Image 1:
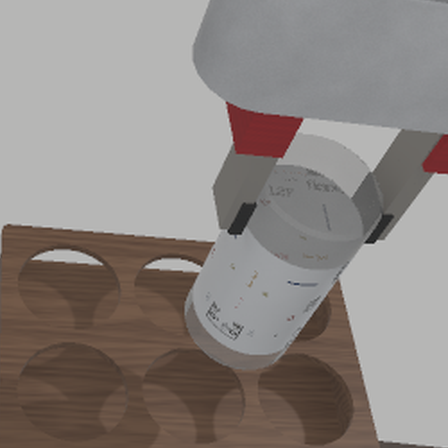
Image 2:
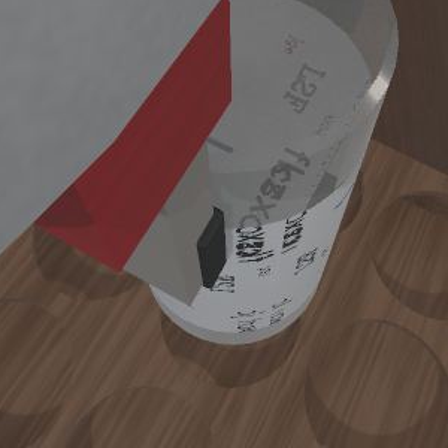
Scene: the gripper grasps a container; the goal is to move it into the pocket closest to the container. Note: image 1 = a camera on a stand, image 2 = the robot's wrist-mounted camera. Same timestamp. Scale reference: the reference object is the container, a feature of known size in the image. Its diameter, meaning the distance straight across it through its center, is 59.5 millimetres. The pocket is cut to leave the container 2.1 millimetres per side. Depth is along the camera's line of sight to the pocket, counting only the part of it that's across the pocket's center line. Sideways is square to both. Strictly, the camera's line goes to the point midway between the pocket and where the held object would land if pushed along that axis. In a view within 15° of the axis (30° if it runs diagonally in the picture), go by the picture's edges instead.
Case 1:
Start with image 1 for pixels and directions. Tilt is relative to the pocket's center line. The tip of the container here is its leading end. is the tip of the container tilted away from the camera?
yes
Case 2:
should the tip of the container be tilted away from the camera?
no
